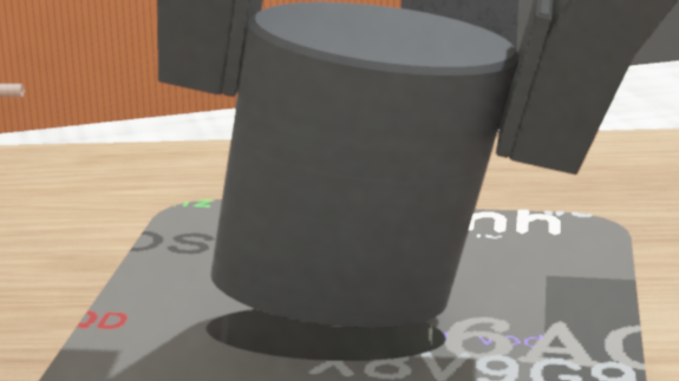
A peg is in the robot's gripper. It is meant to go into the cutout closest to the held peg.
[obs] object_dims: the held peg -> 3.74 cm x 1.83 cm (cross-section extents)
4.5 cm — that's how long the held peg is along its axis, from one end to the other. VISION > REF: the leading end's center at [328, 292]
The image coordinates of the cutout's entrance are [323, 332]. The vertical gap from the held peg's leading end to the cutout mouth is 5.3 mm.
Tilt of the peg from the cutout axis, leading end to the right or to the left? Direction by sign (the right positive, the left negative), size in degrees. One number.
-10
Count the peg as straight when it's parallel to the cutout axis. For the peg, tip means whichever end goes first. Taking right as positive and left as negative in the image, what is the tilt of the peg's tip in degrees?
-10°
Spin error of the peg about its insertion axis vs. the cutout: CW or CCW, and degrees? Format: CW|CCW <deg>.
CCW 12
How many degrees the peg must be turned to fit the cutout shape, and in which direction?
12° clockwise
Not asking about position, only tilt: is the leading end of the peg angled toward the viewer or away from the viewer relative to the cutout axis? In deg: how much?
13° away
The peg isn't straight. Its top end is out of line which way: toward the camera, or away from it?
toward
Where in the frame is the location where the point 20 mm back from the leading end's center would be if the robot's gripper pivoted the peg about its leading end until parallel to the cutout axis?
[326, 171]
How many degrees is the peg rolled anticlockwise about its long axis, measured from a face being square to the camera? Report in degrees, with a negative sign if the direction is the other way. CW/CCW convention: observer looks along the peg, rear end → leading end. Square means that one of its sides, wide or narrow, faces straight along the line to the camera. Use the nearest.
10
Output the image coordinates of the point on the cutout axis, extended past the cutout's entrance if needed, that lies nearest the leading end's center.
[323, 301]
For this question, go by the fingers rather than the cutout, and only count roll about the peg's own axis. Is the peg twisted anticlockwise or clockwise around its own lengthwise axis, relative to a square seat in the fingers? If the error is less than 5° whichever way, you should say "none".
Anticlockwise
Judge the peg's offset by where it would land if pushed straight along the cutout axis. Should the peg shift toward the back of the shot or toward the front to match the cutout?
Toward the front
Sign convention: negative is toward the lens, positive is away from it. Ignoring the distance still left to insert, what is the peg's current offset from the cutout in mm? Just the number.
3.5
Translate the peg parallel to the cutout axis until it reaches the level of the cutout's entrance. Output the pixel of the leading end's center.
[328, 322]
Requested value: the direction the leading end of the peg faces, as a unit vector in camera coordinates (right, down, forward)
[-0.11, 0.77, 0.63]
